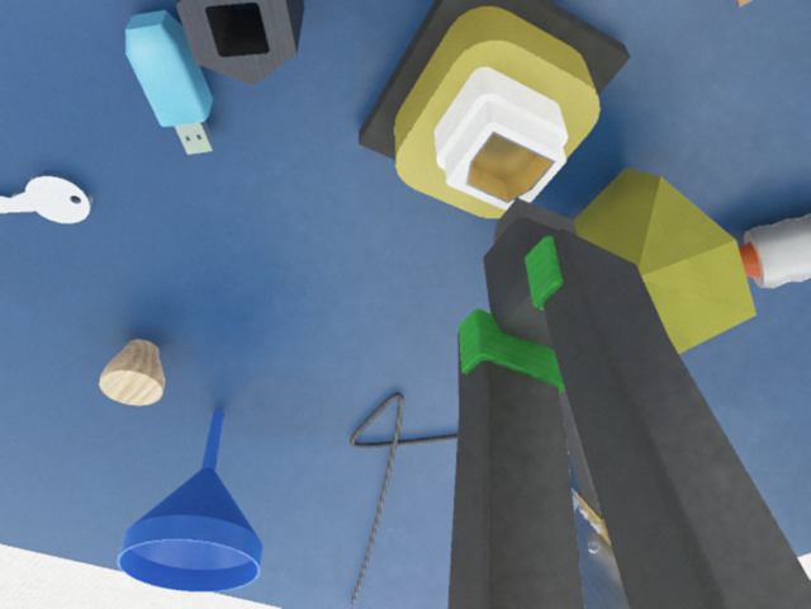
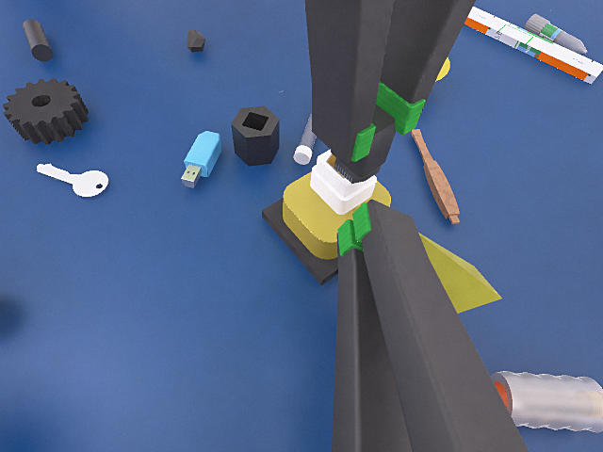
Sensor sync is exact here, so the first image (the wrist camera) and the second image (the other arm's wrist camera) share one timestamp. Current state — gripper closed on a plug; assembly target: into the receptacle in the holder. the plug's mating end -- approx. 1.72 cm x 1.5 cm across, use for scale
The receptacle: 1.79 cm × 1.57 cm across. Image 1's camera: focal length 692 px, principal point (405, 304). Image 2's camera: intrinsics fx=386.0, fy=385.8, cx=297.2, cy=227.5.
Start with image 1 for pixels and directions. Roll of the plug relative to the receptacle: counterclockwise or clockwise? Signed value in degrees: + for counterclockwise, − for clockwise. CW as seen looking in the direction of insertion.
2

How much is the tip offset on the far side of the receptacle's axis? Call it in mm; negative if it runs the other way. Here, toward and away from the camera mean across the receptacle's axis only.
12

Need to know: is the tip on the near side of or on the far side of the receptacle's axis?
Far side

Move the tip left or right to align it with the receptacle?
Left

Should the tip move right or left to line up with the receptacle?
Left
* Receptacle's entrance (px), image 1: (505, 171)
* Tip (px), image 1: (528, 228)
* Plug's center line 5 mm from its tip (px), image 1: (530, 241)
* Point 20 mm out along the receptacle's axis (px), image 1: (515, 223)
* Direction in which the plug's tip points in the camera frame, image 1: [-0.02, -0.75, 0.66]
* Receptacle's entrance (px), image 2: (347, 162)
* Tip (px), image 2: (354, 168)
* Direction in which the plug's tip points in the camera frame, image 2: [-0.05, 0.53, 0.85]
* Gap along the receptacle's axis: 10 mm
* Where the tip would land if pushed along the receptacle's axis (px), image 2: (351, 181)
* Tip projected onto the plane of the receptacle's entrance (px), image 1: (523, 203)

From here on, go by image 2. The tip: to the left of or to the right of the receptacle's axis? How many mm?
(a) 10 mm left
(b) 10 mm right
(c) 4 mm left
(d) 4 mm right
d

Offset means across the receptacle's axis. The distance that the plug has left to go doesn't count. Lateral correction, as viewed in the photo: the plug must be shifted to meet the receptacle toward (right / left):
Left
